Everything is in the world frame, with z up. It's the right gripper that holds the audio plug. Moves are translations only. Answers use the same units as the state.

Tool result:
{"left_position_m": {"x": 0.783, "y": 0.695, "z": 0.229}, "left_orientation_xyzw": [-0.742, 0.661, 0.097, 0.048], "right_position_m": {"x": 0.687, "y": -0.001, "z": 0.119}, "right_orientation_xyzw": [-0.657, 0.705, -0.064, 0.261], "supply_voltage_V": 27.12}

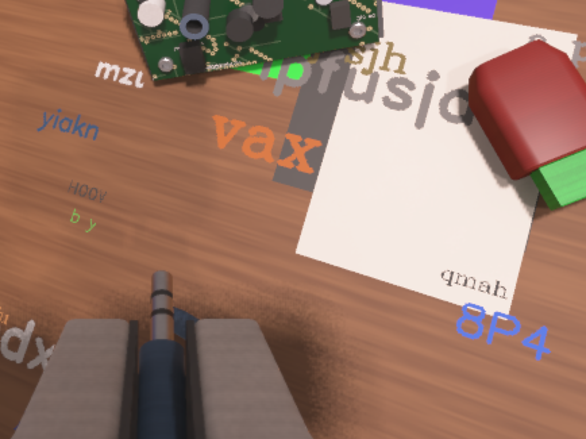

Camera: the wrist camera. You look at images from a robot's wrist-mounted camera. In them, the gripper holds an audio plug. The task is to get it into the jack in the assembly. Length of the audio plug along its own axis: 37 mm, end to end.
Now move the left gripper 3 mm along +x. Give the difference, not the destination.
{"x": 0.003, "y": 0.000, "z": 0.000}
